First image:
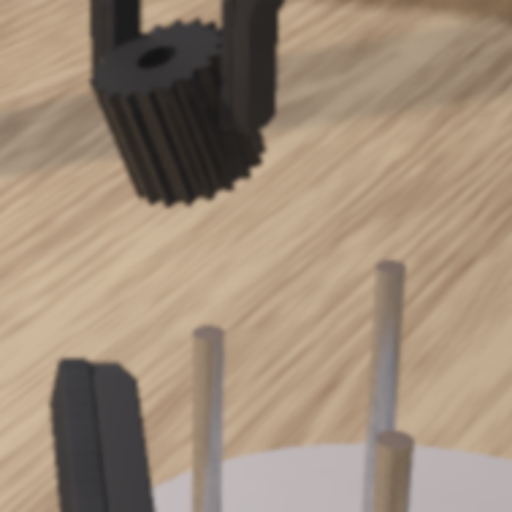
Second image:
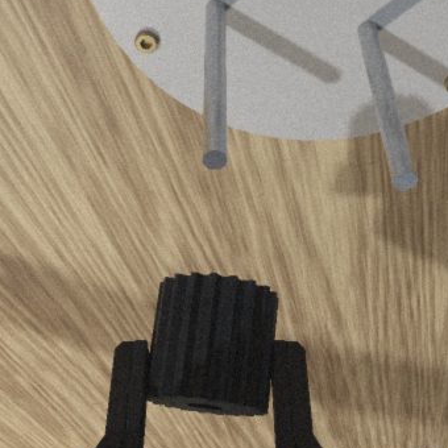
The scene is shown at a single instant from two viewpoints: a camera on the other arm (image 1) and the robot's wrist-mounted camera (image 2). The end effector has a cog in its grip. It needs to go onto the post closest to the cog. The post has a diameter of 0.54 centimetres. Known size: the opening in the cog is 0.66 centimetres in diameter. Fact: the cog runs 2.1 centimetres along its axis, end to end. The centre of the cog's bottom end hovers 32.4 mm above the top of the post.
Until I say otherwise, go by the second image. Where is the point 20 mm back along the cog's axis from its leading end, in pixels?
(206, 398)
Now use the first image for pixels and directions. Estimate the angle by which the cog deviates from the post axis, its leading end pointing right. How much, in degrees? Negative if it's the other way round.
18.0
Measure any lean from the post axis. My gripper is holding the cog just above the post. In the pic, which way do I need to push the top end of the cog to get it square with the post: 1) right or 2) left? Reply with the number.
1
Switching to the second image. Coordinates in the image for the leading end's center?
(219, 292)
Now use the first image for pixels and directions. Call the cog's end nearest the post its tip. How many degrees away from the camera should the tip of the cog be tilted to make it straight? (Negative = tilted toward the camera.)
-10.3°
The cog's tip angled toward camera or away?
away
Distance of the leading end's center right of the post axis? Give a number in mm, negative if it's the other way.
-1.8
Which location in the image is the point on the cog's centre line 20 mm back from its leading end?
(159, 64)
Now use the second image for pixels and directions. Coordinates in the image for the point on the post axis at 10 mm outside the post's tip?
(214, 193)
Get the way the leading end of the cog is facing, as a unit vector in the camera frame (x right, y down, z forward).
[0.12, -0.95, 0.30]
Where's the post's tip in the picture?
(214, 160)
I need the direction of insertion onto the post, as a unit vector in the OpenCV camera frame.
[0.00, -0.79, 0.61]
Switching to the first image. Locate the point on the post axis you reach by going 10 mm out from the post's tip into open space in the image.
(209, 280)
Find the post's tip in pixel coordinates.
(208, 332)
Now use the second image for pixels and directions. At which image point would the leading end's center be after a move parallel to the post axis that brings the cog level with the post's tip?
(219, 173)
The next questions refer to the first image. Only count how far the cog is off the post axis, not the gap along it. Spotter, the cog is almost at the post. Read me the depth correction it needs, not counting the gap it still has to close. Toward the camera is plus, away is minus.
-3.4 mm
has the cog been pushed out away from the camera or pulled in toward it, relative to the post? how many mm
pulled in toward the camera, 3.4 mm
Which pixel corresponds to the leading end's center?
(199, 166)
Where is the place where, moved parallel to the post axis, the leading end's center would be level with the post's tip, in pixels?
(197, 341)
